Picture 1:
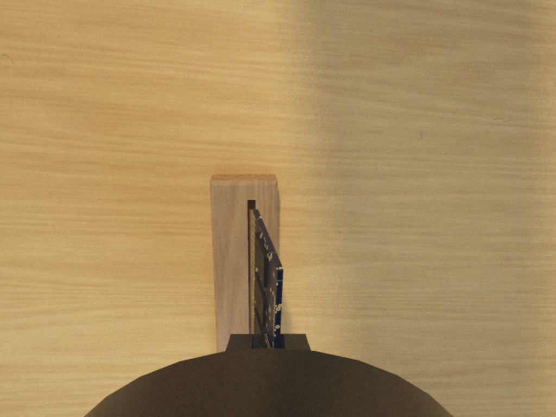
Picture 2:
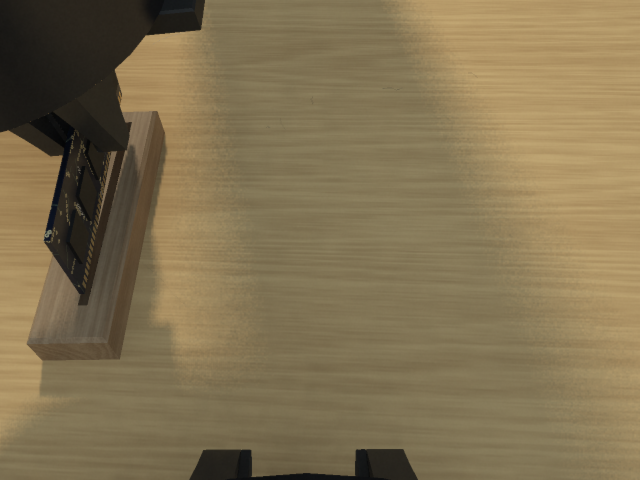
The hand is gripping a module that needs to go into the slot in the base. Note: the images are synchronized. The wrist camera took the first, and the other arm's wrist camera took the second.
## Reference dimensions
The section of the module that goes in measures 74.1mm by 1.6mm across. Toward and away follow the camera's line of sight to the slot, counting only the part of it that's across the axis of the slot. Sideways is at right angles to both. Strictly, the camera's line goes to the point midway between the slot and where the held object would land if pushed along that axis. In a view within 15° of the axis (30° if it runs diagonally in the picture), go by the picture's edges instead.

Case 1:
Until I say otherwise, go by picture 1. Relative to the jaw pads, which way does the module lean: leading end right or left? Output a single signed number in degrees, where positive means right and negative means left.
-12
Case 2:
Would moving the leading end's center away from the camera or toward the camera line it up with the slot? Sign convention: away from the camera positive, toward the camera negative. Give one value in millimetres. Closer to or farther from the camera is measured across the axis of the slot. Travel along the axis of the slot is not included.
1.4
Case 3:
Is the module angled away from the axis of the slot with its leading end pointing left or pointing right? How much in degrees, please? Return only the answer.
7° left
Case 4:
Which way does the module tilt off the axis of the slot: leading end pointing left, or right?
left
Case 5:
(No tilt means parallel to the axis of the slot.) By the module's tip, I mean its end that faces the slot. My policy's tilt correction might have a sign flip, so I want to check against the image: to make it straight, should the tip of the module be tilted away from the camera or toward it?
The tip should be tilted away from the camera.
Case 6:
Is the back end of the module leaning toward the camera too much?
No
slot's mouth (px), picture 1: x=252, y=295
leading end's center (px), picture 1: x=254, y=302
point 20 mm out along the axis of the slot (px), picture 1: x=254, y=325
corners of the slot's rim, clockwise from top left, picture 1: x=247, y=200, x=255, y=200, x=256, y=377, x=249, y=377
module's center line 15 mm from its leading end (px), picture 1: x=262, y=331
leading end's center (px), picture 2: x=102, y=186
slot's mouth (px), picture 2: x=107, y=204
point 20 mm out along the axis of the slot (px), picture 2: x=86, y=163
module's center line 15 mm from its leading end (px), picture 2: x=91, y=160
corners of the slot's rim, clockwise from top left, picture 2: x=123, y=123, x=131, y=122, x=87, y=304, x=77, y=304
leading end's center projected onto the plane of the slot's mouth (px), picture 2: x=110, y=201
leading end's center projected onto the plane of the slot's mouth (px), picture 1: x=253, y=292
